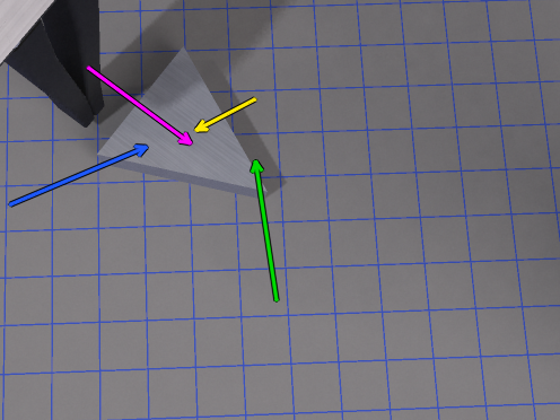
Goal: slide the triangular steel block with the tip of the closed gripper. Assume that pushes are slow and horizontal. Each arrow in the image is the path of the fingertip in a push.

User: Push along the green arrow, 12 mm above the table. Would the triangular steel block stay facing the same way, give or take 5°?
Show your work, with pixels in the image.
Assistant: The push goes from (276, 299) to (255, 161).
In the image, it goes mostly up.
The center of mass is at (182, 135).
The push's line passes right of the center of mass.
Pushing up, right of the center of mass, turns it counterclockwise.
Answer: No
